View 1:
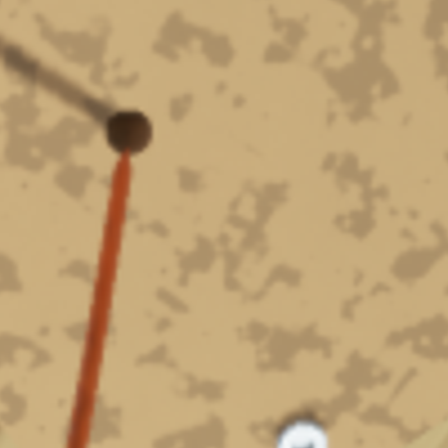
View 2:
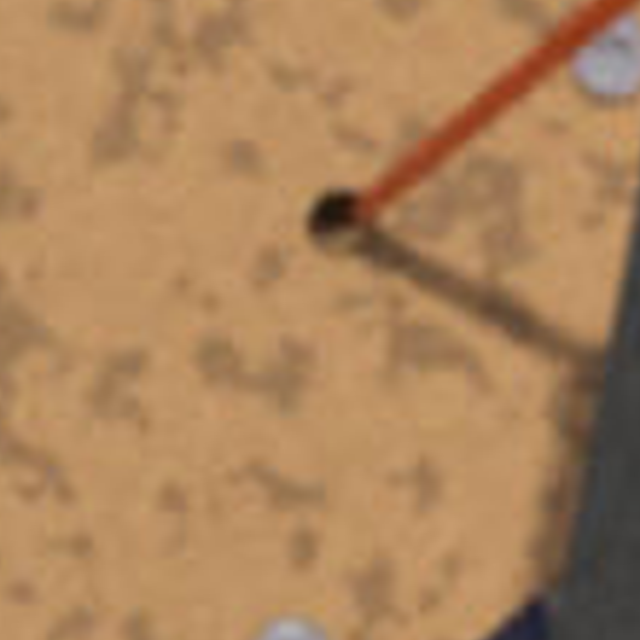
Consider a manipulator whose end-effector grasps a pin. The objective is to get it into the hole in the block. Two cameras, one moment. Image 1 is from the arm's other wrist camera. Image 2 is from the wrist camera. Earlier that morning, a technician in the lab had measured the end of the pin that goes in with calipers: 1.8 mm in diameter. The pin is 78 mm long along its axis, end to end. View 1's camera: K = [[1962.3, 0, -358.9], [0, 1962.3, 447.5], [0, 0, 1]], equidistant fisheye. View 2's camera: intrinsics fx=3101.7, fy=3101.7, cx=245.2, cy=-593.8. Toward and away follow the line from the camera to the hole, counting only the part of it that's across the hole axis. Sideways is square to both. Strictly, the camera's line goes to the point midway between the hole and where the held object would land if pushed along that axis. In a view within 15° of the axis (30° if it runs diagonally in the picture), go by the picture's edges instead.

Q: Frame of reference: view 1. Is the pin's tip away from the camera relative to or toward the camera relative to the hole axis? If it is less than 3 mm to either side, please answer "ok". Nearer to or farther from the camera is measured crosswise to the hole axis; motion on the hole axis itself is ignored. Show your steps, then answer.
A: View 1: tip at (126, 149), hole at (128, 132)
View 2: tip at (354, 216), hole at (342, 224)
Let g be the gap along the axis, d the offset away from view 1's camera, and s the offset to the right in view 1
s ≈ -1.0 mm
In view 1 it looks 1.3 mm out along the axis: 0.31 g + 0.95 d + 0.01 s = 1.3
In view 2 it looks -0.1 mm out along the axis: 0.28 g - 0.96 d + 0.09 s = -0.1
Solving: g = 2.2 mm, d = 0.7 mm
Answer: ok
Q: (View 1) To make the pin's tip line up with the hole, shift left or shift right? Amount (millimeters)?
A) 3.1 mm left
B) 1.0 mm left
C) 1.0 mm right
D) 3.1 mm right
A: C
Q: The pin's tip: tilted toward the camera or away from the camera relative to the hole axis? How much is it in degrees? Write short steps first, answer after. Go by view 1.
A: Tip at (126, 149)
30 mm back along its center line: (85, 397)
If it were straight, that would be at (178, 258)
The difference has a component of 104.8 px away from the camera
At about 11.36 px/mm, that's 104.8 / 11.36 = 9.2 mm
Its tail end leans asin(9.2 / 30) = 18° that way, so its tip points toward the camera
Answer: Toward, 18 deg
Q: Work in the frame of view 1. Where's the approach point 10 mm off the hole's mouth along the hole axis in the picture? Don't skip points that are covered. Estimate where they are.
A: (144, 163)
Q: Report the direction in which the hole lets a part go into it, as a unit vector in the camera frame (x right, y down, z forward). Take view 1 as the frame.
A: [0.09, -0.43, 0.90]
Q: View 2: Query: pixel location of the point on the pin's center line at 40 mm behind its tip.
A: (585, 26)
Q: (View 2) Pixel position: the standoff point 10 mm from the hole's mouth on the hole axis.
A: (362, 268)
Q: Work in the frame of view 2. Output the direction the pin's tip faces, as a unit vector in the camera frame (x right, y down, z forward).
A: [-0.27, 0.47, 0.84]
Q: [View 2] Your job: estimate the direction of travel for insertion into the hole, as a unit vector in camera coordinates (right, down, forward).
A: [-0.09, 0.00, 1.00]
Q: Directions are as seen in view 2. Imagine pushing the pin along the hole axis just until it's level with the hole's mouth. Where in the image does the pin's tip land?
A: (350, 207)
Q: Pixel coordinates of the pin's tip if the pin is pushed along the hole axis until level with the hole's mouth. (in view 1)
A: (122, 143)
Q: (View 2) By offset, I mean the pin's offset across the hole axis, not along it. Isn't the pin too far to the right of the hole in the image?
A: Yes
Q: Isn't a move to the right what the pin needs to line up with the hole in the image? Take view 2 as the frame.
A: No
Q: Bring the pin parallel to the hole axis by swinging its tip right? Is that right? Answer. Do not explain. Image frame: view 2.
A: Yes
